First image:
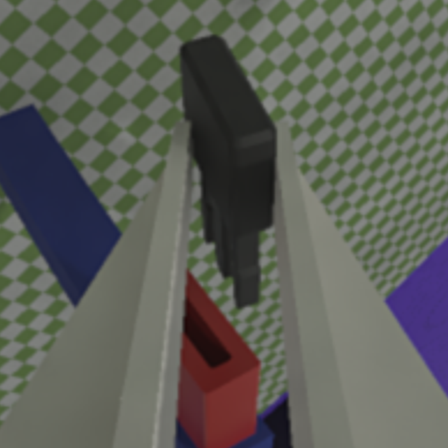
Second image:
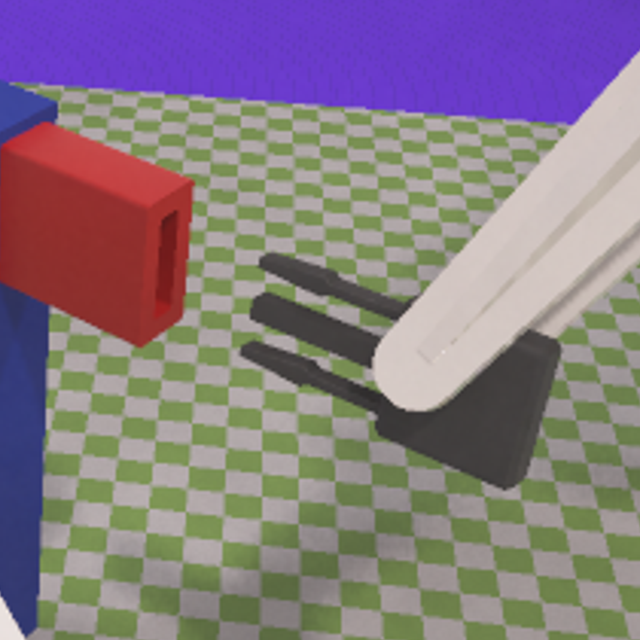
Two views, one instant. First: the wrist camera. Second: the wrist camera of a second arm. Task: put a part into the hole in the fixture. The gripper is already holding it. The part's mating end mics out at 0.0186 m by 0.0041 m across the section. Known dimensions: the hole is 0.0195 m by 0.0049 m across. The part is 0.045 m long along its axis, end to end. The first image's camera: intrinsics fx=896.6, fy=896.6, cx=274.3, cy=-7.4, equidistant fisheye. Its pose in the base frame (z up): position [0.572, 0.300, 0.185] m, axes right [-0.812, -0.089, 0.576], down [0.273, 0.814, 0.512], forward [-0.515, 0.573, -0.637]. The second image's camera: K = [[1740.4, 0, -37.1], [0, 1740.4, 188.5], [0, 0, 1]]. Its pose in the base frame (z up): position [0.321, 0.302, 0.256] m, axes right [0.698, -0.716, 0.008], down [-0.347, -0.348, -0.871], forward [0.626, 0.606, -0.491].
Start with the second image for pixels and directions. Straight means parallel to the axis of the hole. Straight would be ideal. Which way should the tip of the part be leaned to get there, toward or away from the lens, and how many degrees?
Away from the lens, 2°
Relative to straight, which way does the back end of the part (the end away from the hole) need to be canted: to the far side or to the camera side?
Camera side
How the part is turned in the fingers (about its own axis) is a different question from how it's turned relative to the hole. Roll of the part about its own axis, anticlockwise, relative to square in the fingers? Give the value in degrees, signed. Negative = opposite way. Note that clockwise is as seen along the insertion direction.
21
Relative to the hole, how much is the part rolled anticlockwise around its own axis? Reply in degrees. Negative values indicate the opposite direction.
-12
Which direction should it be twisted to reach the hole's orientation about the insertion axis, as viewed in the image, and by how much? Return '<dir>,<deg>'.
counterclockwise,12
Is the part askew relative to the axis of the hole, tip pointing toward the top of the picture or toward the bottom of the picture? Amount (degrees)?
down, 1°
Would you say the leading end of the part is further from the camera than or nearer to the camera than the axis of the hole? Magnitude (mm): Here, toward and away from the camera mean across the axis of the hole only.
nearer, 6.5 mm
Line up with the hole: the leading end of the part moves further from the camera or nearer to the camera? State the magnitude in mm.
further, 6.5 mm
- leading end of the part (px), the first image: (230, 269)
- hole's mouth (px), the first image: (195, 327)
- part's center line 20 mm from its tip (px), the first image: (228, 198)
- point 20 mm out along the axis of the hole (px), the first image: (193, 268)
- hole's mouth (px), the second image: (166, 264)
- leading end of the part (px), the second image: (255, 304)
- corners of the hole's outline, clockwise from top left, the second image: (161, 219), (179, 207), (171, 308), (153, 320)
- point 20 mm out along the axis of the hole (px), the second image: (270, 310)
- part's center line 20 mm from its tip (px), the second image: (373, 351)
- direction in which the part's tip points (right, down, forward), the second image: [-0.77, -0.32, 0.55]
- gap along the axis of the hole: 20.3 mm
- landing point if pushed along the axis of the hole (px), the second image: (148, 257)
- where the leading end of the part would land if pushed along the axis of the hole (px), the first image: (229, 329)
